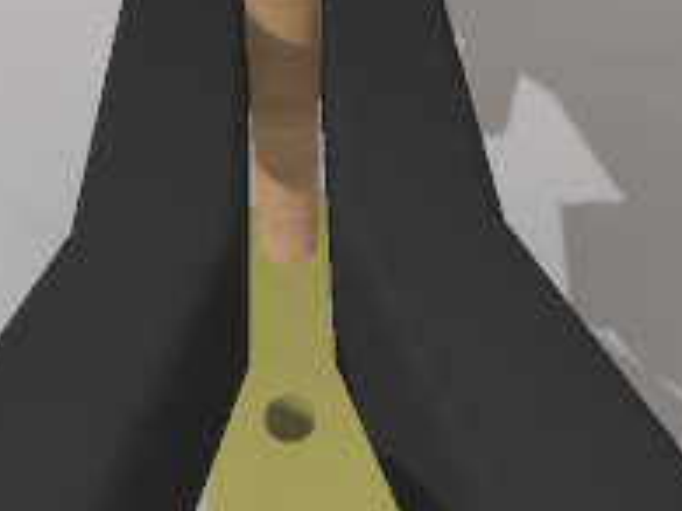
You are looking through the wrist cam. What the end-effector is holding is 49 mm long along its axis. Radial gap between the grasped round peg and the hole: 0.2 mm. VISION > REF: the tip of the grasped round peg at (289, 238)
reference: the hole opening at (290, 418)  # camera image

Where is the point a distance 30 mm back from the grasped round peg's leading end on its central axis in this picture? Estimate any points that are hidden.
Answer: (283, 23)

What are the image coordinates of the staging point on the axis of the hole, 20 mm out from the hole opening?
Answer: (290, 327)

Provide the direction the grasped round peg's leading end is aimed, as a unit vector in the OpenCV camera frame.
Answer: [-0.01, 0.53, 0.85]

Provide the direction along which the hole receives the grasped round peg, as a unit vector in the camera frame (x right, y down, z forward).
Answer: [-0.03, 0.57, 0.82]

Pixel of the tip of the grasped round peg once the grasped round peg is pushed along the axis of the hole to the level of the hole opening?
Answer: (289, 425)

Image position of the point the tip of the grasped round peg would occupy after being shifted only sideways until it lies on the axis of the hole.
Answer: (290, 229)

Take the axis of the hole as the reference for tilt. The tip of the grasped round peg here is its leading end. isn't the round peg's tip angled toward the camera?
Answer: no

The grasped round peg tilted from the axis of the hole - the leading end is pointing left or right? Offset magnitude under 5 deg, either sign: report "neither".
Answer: neither

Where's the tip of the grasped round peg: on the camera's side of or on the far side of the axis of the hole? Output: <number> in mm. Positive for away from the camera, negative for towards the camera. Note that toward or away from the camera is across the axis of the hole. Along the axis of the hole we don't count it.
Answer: -0.7

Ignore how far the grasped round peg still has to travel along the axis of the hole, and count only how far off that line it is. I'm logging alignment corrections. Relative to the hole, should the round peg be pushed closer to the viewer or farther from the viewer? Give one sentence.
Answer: It should be pushed farther from the viewer.
